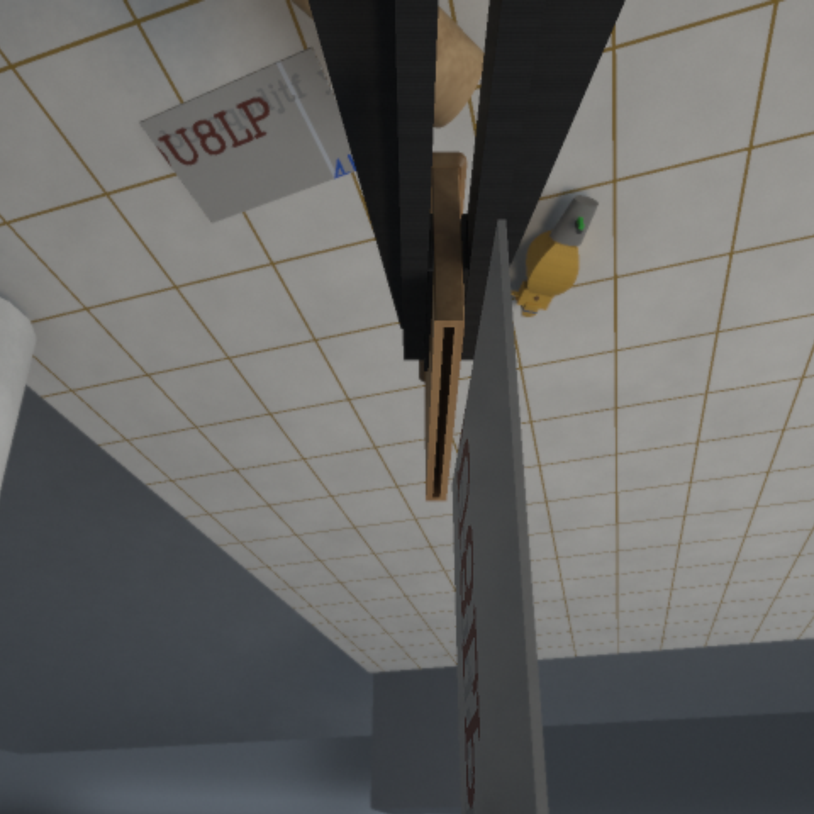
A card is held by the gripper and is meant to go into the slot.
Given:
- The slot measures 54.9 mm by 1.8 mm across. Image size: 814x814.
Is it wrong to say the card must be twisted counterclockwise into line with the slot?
No
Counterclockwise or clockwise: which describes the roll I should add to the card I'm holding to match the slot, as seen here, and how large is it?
Counterclockwise, 2°.
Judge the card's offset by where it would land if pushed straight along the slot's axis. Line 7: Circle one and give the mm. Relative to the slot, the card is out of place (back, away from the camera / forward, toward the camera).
Forward, toward the camera, 35 mm
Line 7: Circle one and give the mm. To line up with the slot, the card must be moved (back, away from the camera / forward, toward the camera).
Back, away from the camera, 35 mm
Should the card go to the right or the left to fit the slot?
It should go to the left.
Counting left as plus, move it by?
5 mm
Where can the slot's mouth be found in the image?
(441, 428)
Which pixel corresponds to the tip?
(472, 383)
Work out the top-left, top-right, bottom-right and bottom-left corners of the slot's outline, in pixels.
(443, 329), (454, 329), (440, 496), (432, 496)
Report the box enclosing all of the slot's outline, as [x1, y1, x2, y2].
[432, 329, 454, 496]
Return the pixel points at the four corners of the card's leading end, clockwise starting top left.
(495, 229), (503, 229), (457, 479), (452, 479)
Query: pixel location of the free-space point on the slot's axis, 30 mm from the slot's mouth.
(444, 563)
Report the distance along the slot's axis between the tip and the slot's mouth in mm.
18 mm
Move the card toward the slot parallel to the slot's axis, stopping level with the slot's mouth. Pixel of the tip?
(468, 288)
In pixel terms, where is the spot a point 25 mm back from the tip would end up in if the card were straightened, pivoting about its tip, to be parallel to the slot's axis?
(478, 539)
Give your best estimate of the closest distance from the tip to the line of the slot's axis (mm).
36
